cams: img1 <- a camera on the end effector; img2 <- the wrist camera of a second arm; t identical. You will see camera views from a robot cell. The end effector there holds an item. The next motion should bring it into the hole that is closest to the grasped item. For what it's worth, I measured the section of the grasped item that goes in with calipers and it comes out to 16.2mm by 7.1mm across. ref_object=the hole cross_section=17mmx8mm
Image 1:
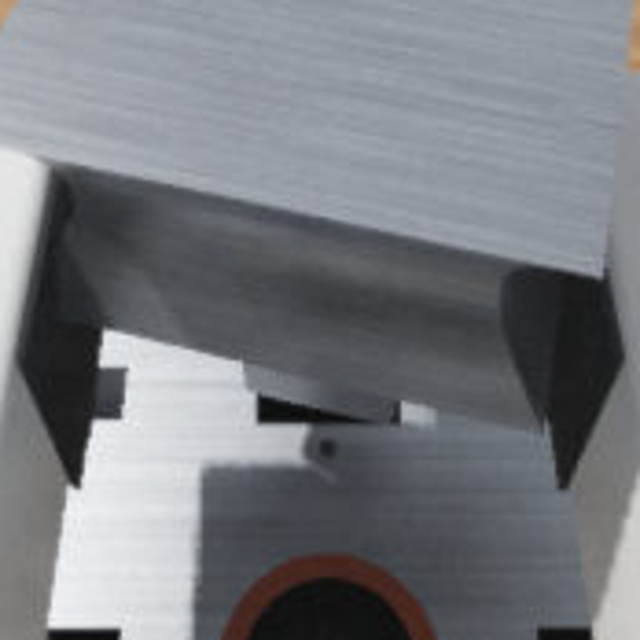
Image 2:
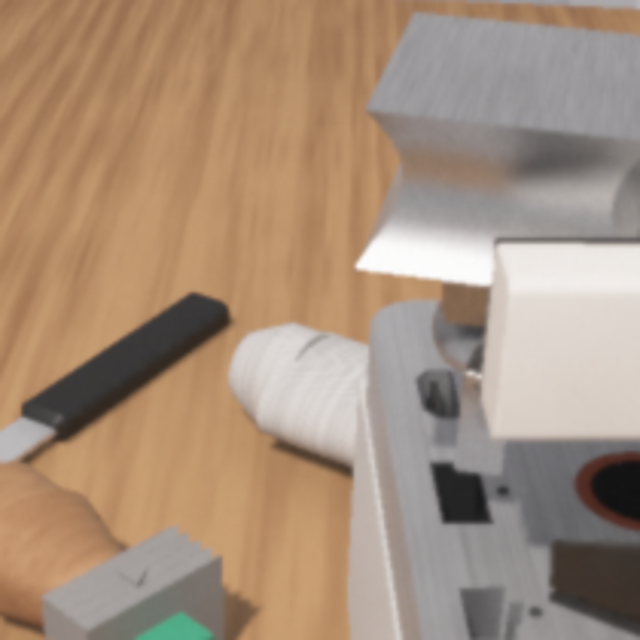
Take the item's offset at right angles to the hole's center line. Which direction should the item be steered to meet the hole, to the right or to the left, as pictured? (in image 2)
It should be steered to the left.
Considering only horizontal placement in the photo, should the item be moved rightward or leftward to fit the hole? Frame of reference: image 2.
It should be moved leftward.
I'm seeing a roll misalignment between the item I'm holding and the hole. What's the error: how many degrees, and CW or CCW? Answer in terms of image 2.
14.6° CW
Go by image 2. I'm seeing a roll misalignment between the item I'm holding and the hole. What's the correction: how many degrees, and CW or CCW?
14.6° CCW
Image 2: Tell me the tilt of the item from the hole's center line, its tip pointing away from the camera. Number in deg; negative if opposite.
0.0
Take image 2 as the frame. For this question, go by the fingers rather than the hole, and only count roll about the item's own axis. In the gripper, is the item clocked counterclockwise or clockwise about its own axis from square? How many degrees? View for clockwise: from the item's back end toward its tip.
clockwise, 14.6 degrees
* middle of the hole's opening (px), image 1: x=327, y=393
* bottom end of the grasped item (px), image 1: x=325, y=380
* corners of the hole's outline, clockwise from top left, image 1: x=257, y=362, x=398, y=362, x=401, y=425, x=254, y=425
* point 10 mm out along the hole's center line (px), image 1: x=328, y=353
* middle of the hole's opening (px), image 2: x=460, y=492
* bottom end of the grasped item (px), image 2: x=483, y=445
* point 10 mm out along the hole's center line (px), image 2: x=465, y=439
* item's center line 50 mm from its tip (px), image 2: x=518, y=138
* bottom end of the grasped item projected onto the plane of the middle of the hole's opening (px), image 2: x=478, y=493
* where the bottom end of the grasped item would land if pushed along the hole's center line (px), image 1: x=325, y=415
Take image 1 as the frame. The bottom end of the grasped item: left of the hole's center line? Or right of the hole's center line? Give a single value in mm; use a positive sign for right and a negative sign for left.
-0.3
